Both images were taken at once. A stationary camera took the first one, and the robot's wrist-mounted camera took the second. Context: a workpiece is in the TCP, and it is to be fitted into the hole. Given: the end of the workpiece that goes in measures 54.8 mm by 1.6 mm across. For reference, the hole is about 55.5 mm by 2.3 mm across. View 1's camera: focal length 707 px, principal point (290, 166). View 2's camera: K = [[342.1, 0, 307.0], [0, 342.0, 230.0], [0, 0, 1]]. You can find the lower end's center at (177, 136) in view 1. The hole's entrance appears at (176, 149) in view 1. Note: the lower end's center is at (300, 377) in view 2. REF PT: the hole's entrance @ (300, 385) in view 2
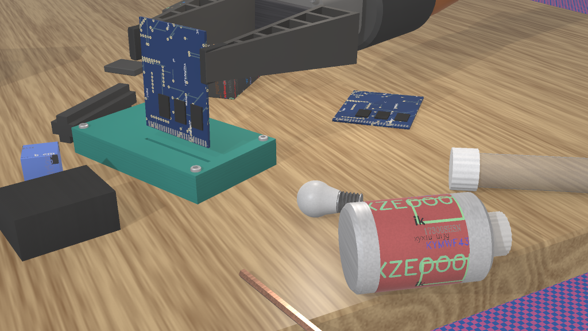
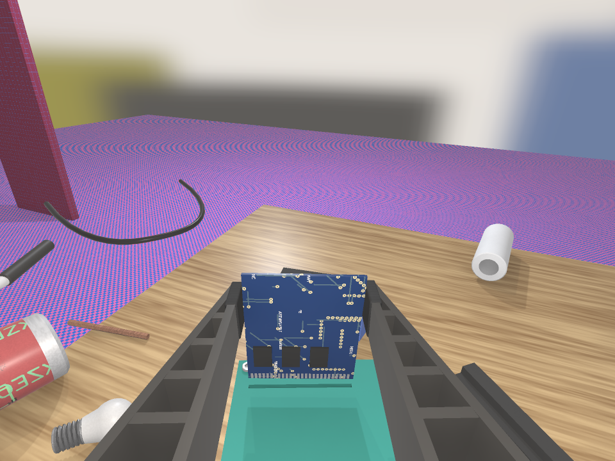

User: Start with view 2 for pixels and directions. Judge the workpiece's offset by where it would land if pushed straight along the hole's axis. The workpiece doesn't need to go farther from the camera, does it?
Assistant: Yes, it does.
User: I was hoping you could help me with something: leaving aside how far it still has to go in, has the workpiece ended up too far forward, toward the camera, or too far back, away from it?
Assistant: forward
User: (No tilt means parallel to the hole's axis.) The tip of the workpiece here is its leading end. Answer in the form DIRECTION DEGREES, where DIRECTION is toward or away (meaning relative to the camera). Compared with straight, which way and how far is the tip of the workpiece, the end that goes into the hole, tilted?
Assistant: away 2.3
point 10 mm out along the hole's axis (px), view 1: (175, 133)
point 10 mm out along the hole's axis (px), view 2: (300, 372)
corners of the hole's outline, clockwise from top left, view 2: (249, 384), (351, 383), (351, 387), (248, 388)
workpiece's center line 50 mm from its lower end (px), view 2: (303, 303)
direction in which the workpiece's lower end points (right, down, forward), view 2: [-0.03, 0.88, 0.47]
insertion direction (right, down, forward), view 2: [-0.03, 0.90, 0.44]
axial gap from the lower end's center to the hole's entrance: 0.0081 m
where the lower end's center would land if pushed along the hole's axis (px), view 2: (300, 388)
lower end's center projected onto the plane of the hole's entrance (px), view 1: (178, 148)
